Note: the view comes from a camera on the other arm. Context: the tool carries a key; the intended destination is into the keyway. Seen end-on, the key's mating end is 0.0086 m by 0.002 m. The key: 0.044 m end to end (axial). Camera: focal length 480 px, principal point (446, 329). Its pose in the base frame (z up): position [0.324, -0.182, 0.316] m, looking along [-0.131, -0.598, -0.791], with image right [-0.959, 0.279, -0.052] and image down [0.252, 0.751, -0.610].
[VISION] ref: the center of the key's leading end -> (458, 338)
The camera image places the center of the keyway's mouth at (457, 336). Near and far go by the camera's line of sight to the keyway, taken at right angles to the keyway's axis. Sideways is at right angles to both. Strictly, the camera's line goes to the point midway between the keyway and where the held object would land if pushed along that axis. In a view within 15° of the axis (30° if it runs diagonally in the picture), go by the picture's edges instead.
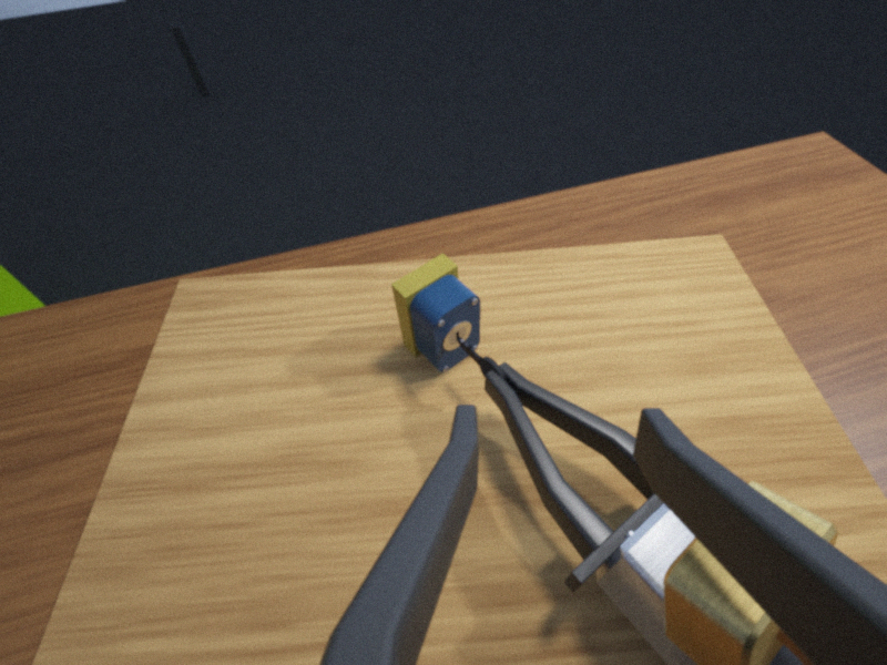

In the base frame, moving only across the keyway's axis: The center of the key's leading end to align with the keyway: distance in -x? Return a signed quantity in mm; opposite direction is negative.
2.0
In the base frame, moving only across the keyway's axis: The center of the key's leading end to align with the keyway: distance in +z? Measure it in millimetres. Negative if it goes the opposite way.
-2.8
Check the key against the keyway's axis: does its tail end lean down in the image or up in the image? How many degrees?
down, 2°
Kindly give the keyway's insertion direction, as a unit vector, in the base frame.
[0.38, -0.92, 0.00]
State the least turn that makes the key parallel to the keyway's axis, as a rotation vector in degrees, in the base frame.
[0, 0, 2]
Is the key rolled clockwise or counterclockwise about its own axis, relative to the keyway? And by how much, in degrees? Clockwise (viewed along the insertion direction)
Can't tell exactly from this view: somewhere between 27° clockwise and 12° counterclockwise. I'd look again from closer, or from another side.
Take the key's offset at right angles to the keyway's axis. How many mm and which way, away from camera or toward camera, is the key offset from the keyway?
3.4 mm toward the camera.
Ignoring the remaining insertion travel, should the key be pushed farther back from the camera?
Yes.
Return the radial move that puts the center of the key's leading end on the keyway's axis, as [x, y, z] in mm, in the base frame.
[-2.0, -0.8, -2.8]
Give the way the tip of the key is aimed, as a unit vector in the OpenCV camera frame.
[-0.60, -0.61, 0.51]
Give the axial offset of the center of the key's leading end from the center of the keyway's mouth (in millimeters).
3.6 mm
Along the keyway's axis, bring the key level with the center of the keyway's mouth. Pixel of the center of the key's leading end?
(454, 335)
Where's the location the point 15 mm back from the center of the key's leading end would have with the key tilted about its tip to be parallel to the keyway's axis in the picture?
(473, 353)
